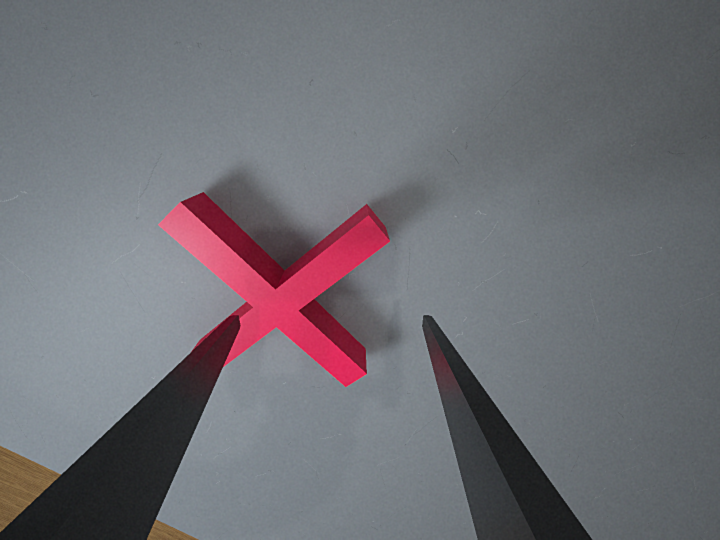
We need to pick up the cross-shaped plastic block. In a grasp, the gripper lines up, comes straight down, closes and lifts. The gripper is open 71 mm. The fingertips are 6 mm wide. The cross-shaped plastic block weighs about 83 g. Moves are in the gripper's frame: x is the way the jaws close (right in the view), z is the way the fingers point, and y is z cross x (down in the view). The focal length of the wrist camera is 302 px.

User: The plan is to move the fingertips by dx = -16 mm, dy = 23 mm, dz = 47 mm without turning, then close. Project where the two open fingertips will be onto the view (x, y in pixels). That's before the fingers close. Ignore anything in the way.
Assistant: (245, 306) and (372, 306)

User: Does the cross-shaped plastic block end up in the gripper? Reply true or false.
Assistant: false
